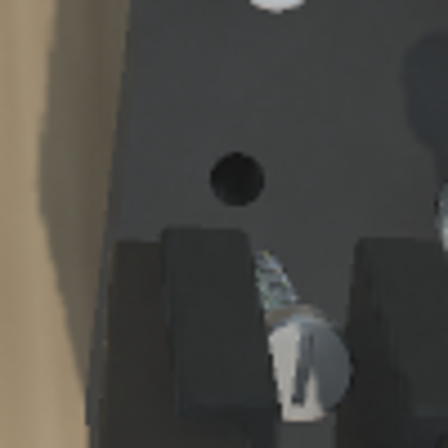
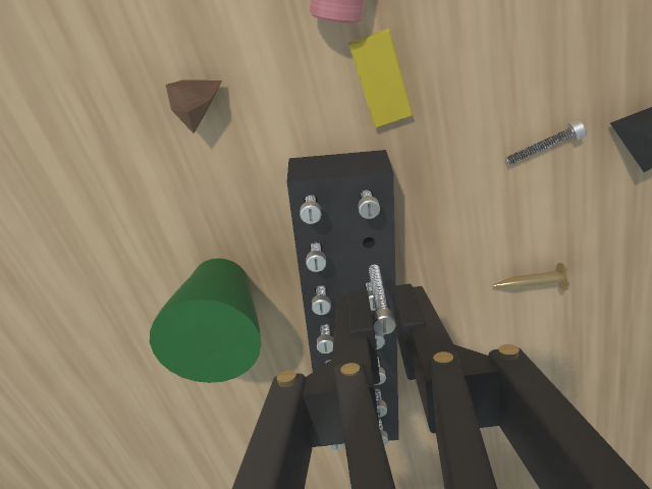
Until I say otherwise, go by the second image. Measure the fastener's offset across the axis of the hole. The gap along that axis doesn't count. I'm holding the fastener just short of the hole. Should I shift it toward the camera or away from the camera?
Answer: I should shift it away from the camera.

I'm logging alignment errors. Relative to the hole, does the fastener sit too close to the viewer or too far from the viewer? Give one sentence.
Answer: It sits too close to the viewer.

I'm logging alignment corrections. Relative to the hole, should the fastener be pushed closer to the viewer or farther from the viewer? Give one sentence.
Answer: It should be pushed farther from the viewer.
